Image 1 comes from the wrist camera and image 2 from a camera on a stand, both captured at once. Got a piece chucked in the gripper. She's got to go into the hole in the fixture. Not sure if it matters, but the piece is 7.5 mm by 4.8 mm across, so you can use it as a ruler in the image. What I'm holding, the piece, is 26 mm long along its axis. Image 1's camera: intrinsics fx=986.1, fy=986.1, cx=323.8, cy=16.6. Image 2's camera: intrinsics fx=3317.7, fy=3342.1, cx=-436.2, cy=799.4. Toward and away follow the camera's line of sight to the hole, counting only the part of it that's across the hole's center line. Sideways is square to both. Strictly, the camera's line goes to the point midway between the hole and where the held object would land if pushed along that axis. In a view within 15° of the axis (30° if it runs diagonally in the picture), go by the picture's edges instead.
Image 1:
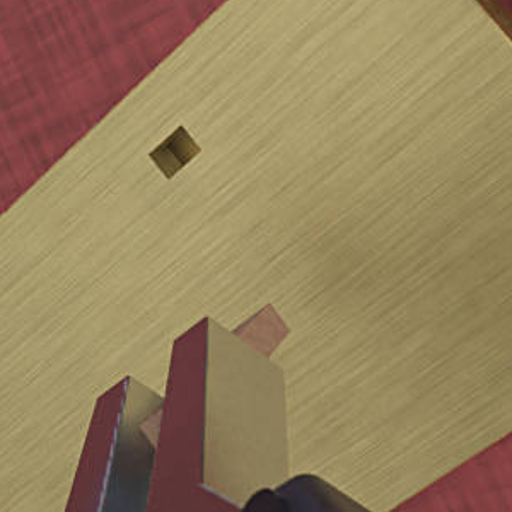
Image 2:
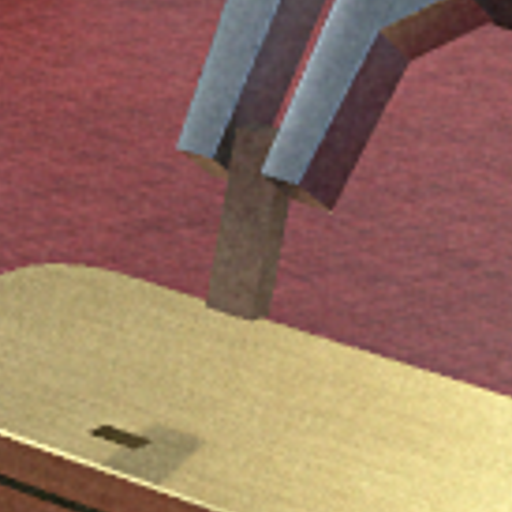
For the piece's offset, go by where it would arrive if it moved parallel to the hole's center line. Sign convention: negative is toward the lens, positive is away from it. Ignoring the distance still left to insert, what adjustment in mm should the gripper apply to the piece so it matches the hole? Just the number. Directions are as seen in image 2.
-24.5
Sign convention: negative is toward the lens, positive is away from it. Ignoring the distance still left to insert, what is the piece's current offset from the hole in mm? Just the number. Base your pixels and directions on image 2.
24.5
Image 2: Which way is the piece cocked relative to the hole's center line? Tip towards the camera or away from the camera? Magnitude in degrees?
0 deg
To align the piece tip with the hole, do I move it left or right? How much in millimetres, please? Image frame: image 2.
left, 12.9 mm
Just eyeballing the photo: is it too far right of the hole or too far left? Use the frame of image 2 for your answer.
It's too far right.
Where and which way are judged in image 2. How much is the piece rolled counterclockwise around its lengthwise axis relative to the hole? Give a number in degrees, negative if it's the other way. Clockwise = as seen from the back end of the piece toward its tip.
-2
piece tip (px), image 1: (260, 330)
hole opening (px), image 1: (174, 152)
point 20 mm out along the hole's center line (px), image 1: (105, 190)
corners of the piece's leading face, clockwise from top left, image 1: (231, 330), (269, 302), (291, 330), (252, 358)
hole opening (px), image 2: (120, 437)
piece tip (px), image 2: (237, 311)
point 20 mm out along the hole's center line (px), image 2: (143, 296)
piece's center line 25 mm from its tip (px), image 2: (268, 136)
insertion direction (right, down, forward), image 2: [-0.08, 0.88, 0.46]
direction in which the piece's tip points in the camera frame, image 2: [-0.08, 0.88, 0.46]
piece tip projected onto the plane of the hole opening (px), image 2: (222, 391)
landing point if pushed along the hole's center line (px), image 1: (291, 296)
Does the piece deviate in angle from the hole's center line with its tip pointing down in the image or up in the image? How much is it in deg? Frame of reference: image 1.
0 deg
